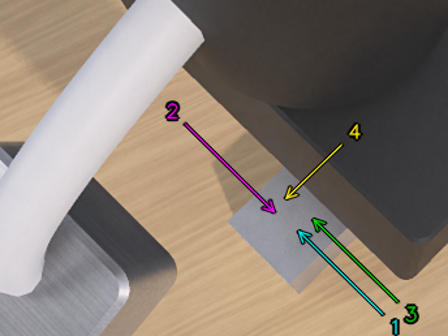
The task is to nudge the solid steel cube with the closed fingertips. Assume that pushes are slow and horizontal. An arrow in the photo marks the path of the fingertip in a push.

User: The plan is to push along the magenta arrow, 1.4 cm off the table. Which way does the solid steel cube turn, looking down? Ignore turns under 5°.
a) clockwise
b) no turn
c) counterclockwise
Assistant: b
